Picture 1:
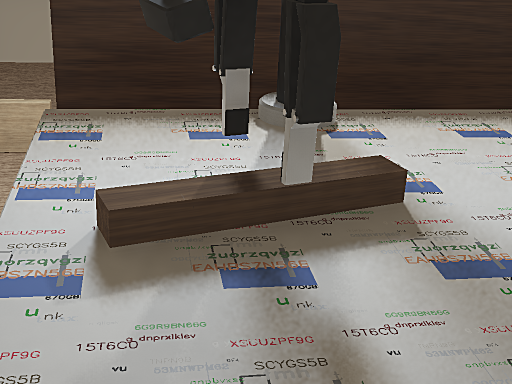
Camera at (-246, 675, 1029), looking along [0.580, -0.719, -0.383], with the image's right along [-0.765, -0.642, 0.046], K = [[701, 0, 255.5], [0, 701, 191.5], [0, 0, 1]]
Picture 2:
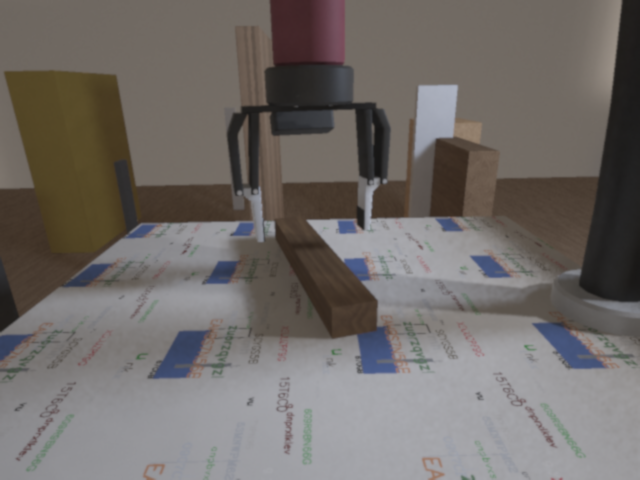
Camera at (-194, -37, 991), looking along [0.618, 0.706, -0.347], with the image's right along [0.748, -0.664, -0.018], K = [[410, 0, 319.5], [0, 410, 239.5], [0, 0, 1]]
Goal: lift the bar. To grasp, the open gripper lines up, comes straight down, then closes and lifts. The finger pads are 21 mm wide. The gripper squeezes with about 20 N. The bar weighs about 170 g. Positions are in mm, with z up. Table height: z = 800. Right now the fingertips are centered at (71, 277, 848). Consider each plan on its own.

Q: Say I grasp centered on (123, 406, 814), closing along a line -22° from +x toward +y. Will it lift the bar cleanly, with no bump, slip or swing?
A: No.

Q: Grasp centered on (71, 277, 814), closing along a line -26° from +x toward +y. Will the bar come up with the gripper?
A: Yes

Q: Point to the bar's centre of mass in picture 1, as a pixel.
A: (260, 196)
